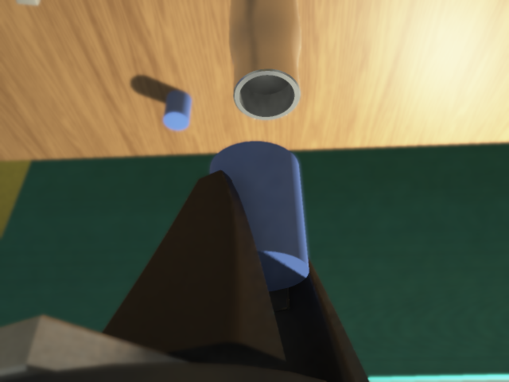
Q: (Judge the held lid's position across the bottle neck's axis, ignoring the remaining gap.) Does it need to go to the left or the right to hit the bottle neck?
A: right
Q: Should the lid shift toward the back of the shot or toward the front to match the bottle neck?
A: Toward the front
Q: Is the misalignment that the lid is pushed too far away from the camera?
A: Yes
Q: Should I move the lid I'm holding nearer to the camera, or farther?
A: I should move it nearer.
